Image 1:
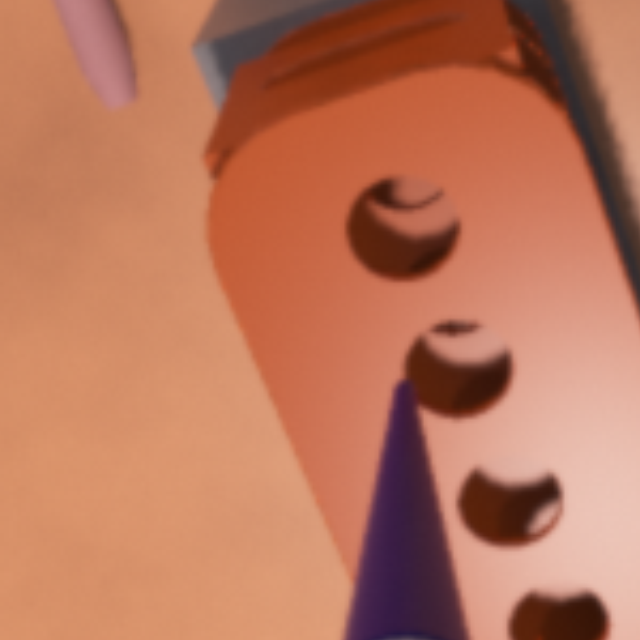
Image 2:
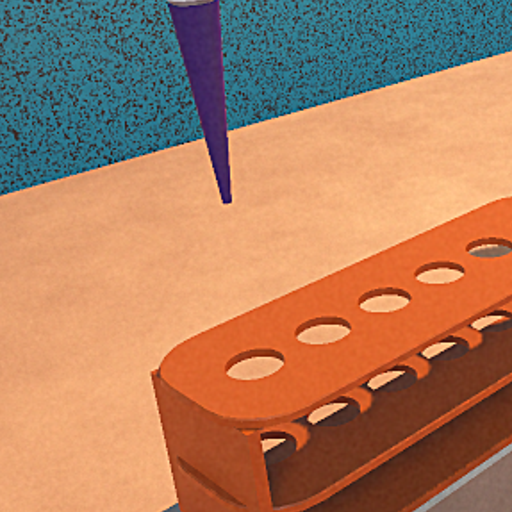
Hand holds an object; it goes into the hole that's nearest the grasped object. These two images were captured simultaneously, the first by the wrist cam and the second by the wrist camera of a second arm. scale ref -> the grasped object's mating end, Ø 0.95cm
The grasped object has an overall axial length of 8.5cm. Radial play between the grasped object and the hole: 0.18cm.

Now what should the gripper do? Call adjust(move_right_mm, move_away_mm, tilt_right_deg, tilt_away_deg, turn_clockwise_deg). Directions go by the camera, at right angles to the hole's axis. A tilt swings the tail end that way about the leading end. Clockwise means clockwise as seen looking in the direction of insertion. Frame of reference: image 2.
adjust(0.2, 0.0, 0, 0, 0)
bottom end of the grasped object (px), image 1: (404, 388)
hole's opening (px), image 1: (403, 229)
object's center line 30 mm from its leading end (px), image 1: (406, 592)
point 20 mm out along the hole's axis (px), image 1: (403, 303)
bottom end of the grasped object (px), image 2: (227, 202)
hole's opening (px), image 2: (254, 363)
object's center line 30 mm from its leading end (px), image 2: (202, 57)
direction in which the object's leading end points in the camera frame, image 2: [0.07, 0.91, 0.40]
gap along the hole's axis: 38.3 mm
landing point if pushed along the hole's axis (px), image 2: (253, 363)
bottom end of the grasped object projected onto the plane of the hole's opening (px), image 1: (403, 227)

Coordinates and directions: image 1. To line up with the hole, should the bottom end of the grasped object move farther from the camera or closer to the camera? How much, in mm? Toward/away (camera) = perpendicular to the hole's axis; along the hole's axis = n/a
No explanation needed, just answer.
farther, 0.2 mm
